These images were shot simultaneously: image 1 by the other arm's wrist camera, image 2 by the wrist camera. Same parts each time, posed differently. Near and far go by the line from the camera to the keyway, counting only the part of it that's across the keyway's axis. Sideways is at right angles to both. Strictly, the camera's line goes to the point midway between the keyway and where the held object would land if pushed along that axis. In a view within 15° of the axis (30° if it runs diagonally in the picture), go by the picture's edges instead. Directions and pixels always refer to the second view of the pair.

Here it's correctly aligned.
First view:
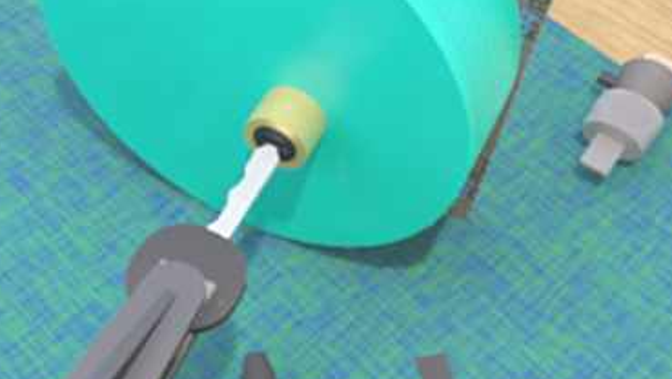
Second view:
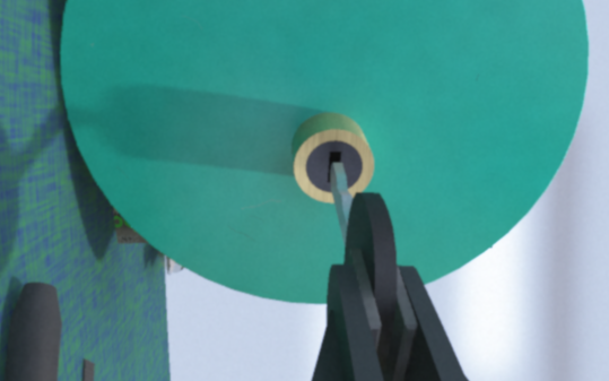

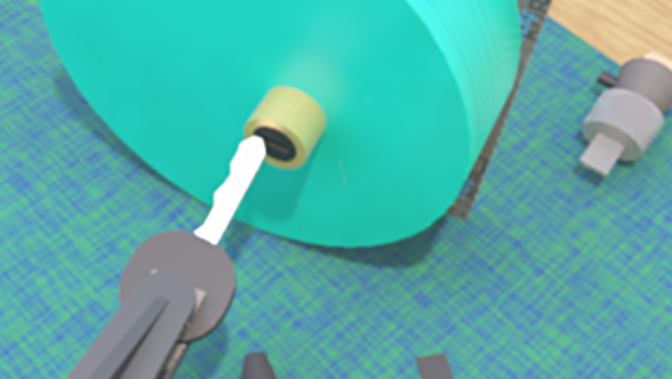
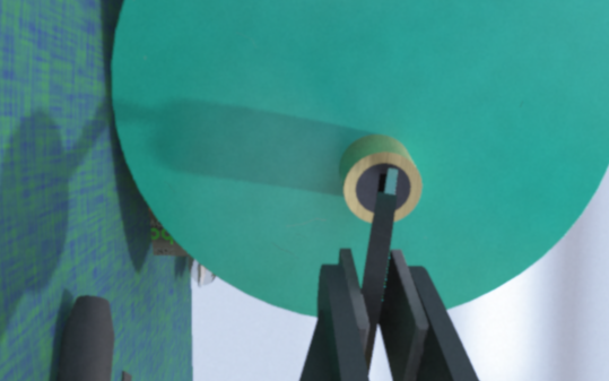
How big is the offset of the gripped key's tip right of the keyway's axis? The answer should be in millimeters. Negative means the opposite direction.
3.0

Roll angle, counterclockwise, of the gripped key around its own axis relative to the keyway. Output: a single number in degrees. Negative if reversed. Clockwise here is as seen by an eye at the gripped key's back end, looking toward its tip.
0.5

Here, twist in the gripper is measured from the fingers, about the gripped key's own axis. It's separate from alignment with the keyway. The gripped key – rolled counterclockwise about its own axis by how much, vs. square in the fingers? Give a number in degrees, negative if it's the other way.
0.1

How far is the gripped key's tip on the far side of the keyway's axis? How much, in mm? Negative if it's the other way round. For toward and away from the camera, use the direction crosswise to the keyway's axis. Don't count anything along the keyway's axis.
-3.0

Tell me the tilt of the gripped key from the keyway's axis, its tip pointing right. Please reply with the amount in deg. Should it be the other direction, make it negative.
12.2
